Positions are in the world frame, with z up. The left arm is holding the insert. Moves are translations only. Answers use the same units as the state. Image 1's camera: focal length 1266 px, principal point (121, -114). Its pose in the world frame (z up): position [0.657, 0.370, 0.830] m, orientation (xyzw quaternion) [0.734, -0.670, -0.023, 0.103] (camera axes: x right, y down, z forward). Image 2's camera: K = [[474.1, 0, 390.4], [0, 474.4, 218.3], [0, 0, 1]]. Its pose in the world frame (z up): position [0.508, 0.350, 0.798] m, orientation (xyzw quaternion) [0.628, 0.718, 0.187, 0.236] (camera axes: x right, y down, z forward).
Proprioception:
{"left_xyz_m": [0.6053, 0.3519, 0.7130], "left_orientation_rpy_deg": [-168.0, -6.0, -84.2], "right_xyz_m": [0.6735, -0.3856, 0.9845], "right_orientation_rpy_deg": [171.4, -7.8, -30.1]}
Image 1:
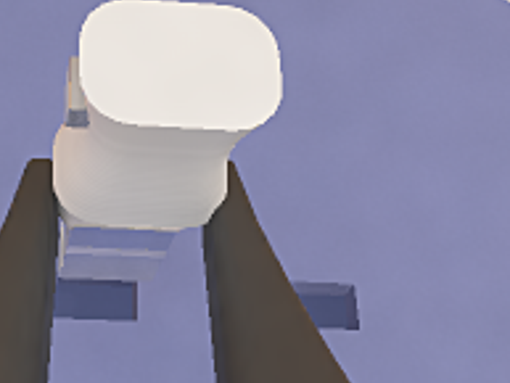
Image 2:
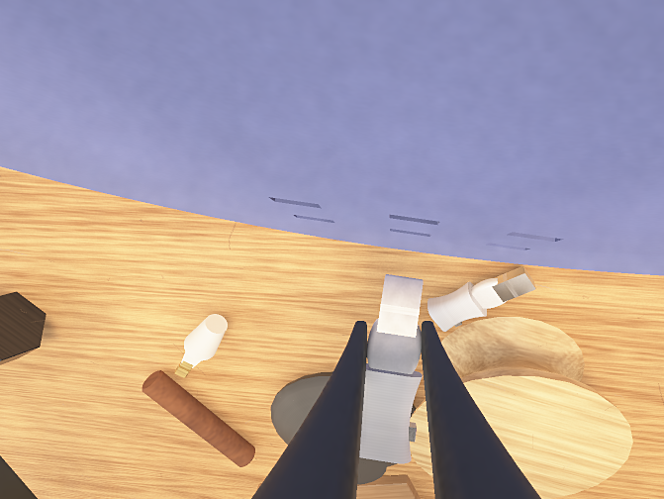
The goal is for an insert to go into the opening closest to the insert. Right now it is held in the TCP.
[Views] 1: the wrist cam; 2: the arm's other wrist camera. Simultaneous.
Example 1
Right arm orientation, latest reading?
[171.4, -7.8, -30.1]

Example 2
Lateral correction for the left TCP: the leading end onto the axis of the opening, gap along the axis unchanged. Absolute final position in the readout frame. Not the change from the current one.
[0.6054, 0.3519, 0.7129]
